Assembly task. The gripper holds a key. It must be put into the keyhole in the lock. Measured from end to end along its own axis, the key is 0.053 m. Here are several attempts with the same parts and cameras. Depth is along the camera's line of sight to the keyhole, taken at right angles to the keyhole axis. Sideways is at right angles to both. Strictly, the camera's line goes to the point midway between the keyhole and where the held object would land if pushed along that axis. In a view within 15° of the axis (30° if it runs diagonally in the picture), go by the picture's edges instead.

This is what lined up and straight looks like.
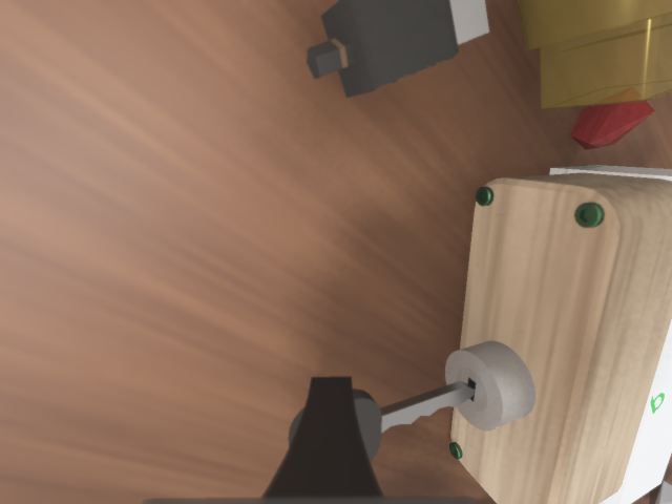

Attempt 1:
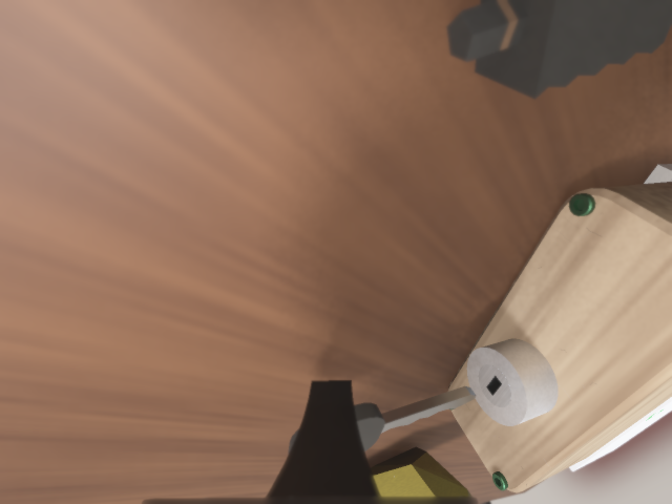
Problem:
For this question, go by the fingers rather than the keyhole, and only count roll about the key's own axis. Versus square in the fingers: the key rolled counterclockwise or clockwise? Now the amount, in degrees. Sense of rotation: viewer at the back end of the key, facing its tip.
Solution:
Clockwise, 23°

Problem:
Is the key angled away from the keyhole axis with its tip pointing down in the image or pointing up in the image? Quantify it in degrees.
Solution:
0°

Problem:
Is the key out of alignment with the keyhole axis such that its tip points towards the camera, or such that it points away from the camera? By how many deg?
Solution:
0°

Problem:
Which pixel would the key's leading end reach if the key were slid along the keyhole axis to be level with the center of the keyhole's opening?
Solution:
(494, 385)

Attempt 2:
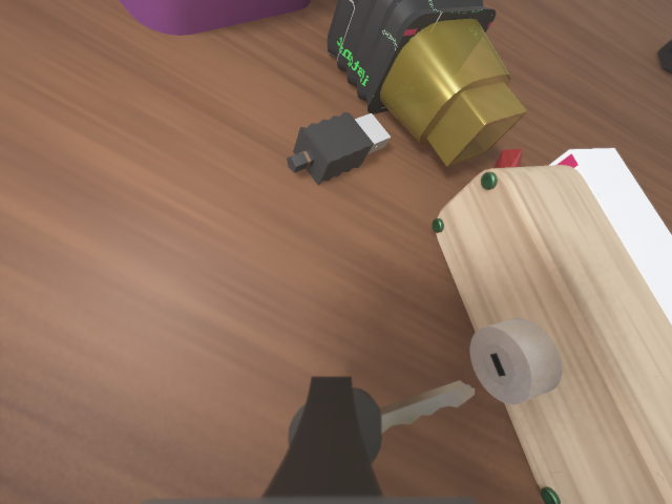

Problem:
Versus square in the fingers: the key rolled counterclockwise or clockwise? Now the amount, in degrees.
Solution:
Counterclockwise, 4°

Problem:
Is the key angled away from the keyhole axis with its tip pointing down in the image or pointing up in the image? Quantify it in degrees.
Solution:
0°

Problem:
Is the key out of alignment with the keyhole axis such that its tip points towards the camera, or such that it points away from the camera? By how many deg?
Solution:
0°

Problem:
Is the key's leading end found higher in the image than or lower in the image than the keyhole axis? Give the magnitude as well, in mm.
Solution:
Lower, 4 mm

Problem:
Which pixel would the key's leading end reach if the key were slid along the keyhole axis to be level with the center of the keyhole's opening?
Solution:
(496, 380)
